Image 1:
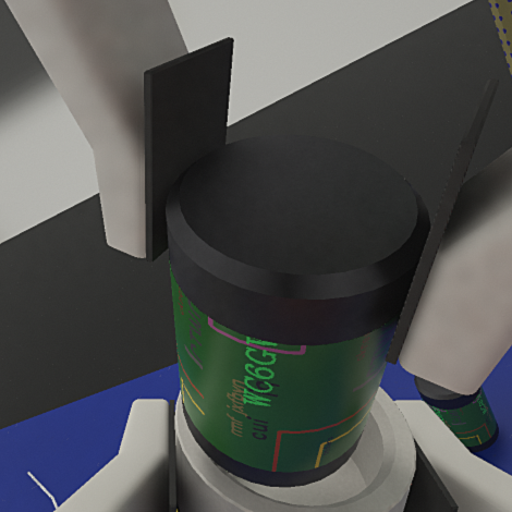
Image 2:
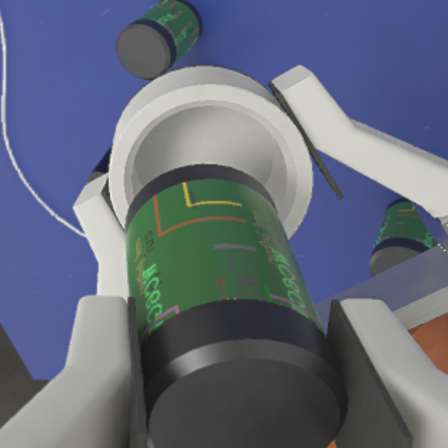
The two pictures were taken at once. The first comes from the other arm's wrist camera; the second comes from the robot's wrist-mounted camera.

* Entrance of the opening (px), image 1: [290, 417]
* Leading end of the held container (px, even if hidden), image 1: [269, 400]
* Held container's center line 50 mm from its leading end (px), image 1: [291, 209]
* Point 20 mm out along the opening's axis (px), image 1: [300, 343]
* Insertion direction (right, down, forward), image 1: [0.00, 0.91, 0.42]
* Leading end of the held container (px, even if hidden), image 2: [199, 221]
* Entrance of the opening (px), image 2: [209, 182]
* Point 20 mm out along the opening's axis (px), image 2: [217, 216]
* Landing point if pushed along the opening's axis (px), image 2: [196, 206]
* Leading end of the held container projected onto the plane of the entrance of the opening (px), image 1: [266, 431]
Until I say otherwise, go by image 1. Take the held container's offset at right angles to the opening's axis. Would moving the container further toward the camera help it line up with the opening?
No
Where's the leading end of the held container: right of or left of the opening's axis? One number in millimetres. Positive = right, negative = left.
-4.6
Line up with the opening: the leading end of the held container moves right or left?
Right
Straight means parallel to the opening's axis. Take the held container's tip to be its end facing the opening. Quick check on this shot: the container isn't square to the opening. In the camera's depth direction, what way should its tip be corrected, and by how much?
Toward the camera, 15°
